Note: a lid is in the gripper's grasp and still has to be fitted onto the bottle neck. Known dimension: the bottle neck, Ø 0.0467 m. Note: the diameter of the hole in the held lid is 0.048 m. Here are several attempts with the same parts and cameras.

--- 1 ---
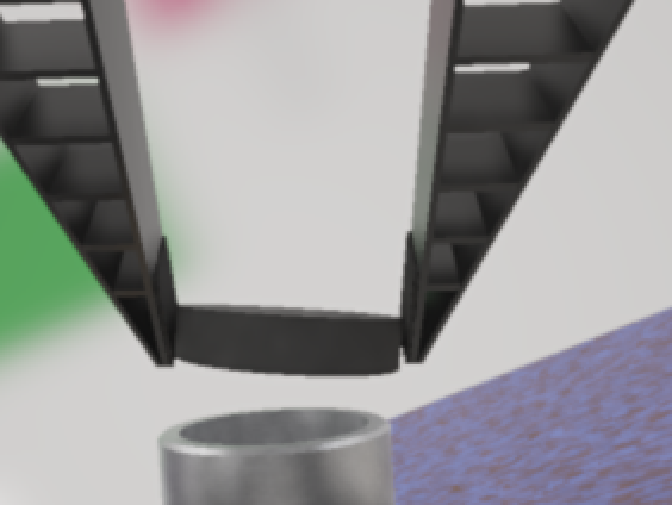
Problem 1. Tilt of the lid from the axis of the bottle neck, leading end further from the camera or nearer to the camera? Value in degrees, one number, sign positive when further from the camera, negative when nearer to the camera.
1
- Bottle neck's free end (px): [273, 425]
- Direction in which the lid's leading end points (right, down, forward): [-0.06, 0.99, 0.09]

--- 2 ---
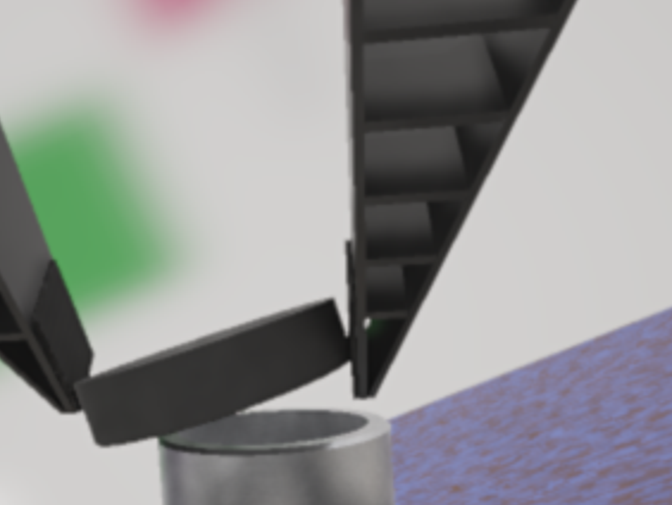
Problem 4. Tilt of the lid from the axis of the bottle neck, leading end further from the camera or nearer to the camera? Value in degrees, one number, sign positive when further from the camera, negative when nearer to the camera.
-1
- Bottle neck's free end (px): [273, 425]
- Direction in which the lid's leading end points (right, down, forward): [0.31, 0.95, 0.07]

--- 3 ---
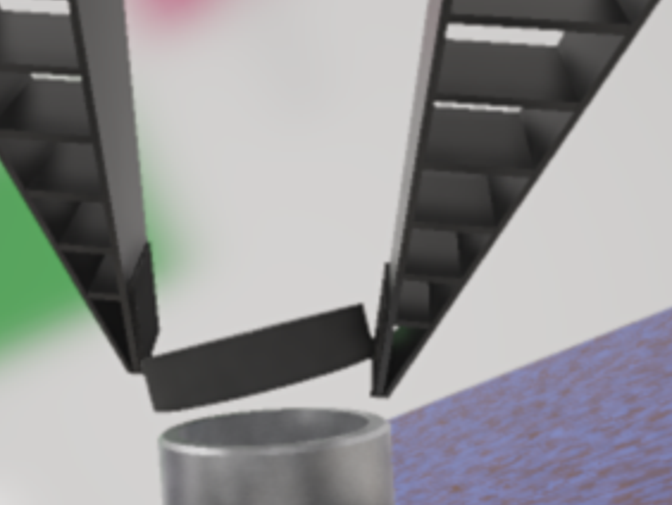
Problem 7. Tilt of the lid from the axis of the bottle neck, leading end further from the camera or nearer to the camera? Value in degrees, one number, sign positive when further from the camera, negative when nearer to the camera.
-2
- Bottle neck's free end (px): [273, 425]
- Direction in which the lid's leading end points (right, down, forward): [0.25, 0.97, 0.04]

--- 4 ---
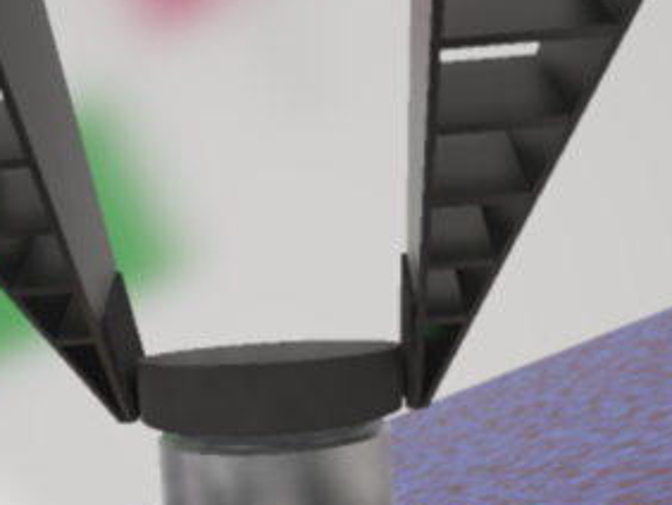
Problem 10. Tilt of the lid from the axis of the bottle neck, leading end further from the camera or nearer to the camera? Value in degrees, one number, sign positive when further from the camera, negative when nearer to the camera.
0
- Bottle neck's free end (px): [273, 425]
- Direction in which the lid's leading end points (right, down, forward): [0.06, 1.00, 0.08]

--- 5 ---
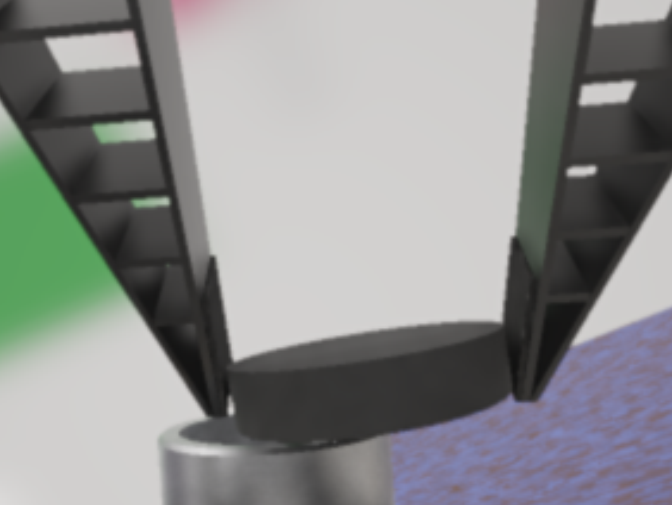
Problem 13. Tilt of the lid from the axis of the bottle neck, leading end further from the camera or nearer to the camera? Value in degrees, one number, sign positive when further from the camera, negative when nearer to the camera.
1
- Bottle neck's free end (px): [273, 425]
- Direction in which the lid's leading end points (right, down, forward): [0.16, 0.98, 0.09]
